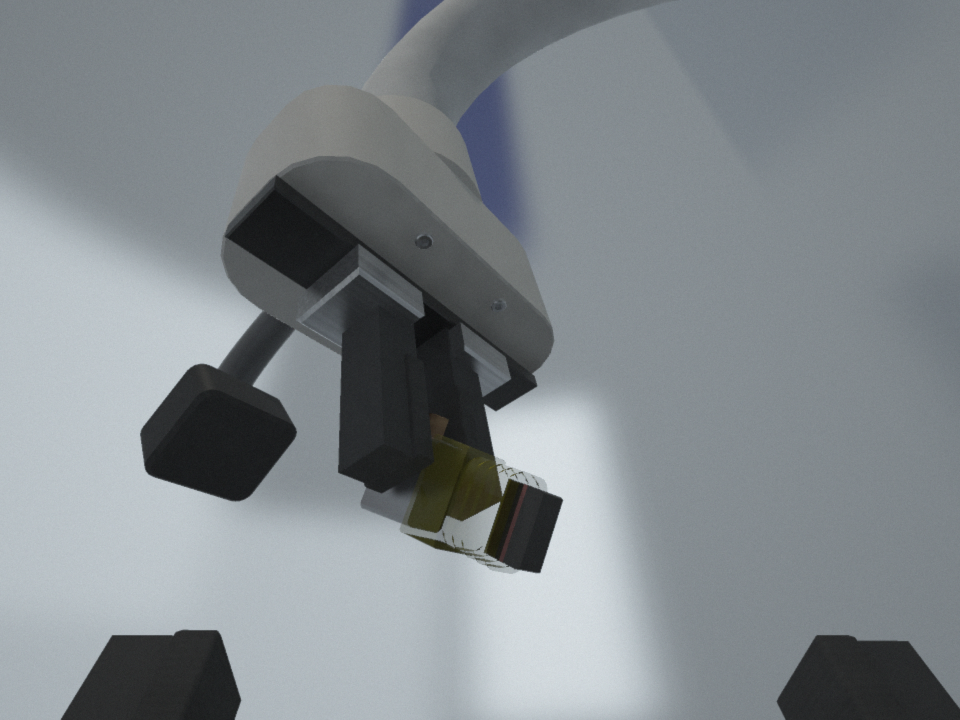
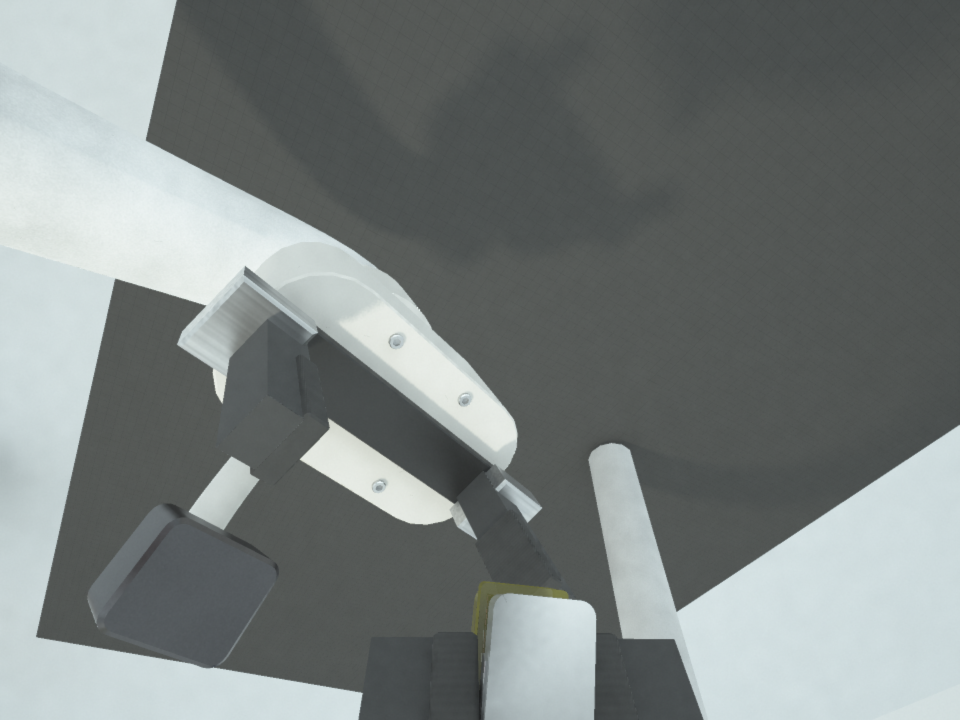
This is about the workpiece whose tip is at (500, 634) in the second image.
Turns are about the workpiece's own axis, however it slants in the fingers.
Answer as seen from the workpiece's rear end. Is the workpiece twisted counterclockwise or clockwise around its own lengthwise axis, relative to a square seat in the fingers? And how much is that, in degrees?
Clockwise, 5°

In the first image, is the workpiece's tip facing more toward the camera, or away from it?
Toward

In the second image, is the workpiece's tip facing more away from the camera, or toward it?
Away
